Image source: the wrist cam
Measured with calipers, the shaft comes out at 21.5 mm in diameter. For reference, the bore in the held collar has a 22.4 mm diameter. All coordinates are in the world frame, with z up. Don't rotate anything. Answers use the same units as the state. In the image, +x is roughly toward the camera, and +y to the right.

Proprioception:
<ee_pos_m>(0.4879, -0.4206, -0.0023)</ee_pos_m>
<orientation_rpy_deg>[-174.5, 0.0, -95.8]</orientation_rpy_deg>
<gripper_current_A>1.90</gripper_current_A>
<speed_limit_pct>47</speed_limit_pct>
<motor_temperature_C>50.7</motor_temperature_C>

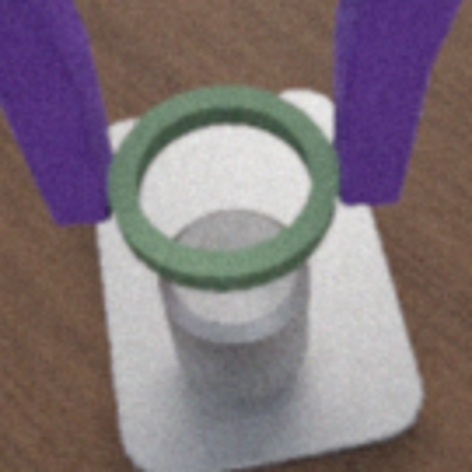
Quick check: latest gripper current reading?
1.90 A
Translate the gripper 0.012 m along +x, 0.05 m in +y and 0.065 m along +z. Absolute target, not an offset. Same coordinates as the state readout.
(0.4999, -0.3706, 0.0627)
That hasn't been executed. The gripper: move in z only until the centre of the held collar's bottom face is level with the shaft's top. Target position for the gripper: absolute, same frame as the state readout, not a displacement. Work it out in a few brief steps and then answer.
Now at (0.4879, -0.4206, -0.0023)
Move by (0.0000, 0.0000, -0.0100)
x: 0.4879 + 0.0000 = 0.4879
y: -0.4206 + 0.0000 = -0.4206
z: -0.0023 - 0.0100 = -0.0123
Answer: (0.4879, -0.4206, -0.0123)
